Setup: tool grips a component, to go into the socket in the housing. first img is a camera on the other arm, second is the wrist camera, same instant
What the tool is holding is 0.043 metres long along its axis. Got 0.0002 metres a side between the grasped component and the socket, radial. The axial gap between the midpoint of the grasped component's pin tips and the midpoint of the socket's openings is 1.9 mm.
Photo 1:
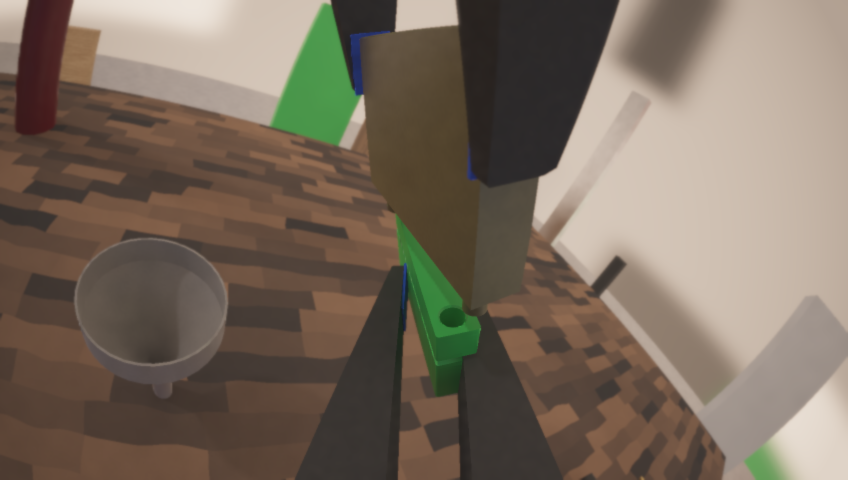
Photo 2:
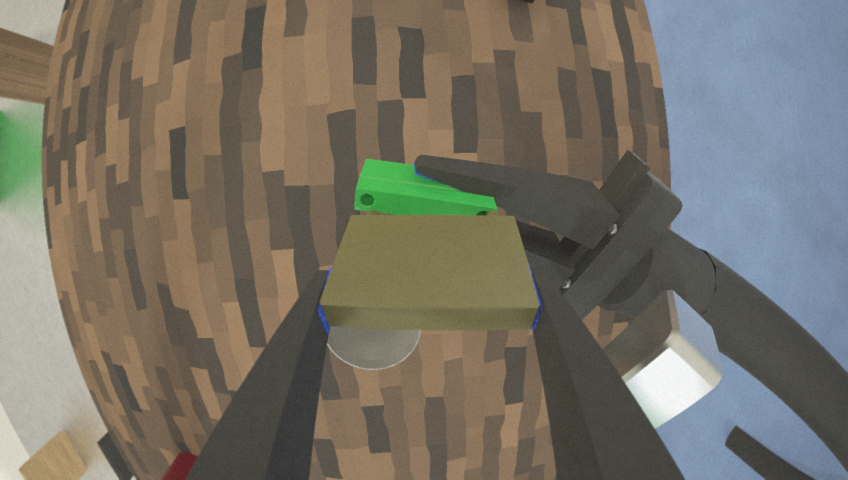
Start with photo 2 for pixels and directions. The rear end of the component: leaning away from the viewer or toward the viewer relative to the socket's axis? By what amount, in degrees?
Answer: 1 degree toward
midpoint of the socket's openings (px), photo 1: (427, 250)
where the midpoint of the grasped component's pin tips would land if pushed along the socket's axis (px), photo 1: (427, 257)
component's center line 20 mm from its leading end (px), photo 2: (431, 254)
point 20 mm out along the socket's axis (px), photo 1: (425, 165)
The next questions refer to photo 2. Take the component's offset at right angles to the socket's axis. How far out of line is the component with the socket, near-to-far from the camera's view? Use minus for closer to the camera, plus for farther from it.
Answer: +1.1 mm
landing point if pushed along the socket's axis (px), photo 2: (432, 211)
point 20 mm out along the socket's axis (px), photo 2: (426, 248)
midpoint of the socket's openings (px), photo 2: (426, 208)
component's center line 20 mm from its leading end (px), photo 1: (425, 159)
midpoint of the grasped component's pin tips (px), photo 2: (432, 214)
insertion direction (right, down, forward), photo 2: [0.00, -0.63, 0.78]
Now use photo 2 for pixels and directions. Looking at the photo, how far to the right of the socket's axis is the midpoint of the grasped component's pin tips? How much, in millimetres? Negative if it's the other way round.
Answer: 2.1
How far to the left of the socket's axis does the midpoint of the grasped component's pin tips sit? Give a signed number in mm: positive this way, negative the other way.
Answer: -2.1
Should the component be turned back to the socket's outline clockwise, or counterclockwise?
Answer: clockwise
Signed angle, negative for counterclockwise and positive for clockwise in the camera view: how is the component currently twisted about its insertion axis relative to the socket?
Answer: -11°
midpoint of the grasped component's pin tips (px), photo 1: (427, 250)
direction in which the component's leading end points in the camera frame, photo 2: [0.04, -0.61, 0.79]
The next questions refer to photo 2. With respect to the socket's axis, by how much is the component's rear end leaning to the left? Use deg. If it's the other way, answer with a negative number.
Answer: 3
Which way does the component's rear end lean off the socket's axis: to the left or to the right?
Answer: left
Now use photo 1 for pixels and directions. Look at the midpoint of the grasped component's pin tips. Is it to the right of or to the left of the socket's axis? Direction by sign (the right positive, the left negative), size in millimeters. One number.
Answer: -0.1
